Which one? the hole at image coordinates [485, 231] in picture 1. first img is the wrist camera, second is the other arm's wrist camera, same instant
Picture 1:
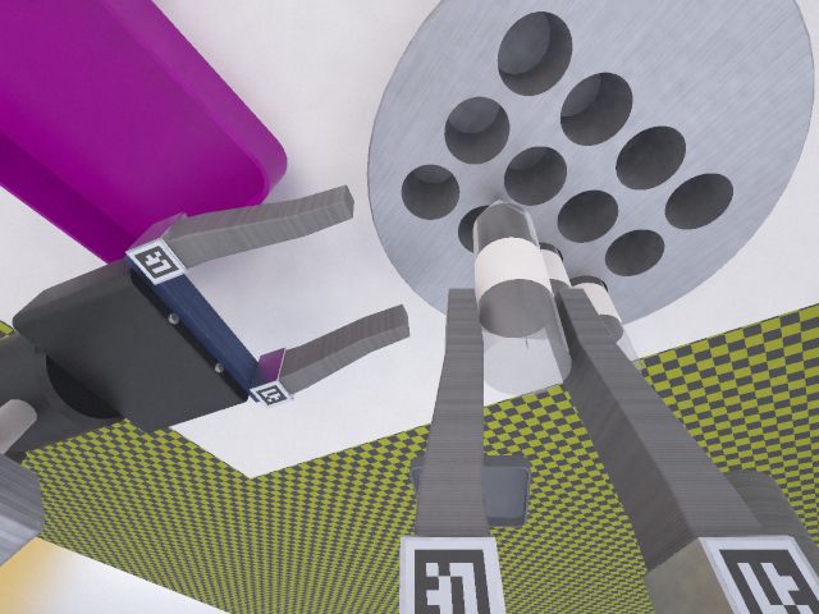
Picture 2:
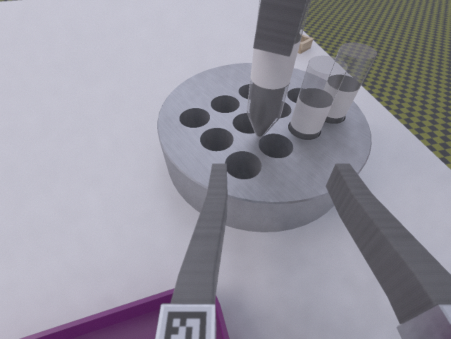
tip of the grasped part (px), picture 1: [498, 206]
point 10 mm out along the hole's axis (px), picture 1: [487, 241]
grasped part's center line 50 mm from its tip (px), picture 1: [508, 267]
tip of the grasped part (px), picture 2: [259, 135]
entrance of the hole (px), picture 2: [275, 145]
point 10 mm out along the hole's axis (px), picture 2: [278, 136]
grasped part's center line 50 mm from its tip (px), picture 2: [270, 77]
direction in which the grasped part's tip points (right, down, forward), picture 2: [0.00, 0.60, 0.80]
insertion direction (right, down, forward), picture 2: [0.00, 0.61, 0.79]
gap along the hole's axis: 3 mm
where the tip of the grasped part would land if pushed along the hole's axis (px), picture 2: [259, 137]
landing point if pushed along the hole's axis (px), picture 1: [498, 203]
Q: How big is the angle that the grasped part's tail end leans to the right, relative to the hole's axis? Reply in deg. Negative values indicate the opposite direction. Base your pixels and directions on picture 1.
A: -1
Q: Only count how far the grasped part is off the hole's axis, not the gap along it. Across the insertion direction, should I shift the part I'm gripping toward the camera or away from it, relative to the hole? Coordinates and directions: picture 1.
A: I should shift it away from the camera.
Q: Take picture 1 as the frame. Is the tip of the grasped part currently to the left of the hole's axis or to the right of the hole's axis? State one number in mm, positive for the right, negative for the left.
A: 8
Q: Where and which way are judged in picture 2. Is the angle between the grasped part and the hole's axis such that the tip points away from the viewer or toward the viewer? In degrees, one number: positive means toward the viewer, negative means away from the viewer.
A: -1
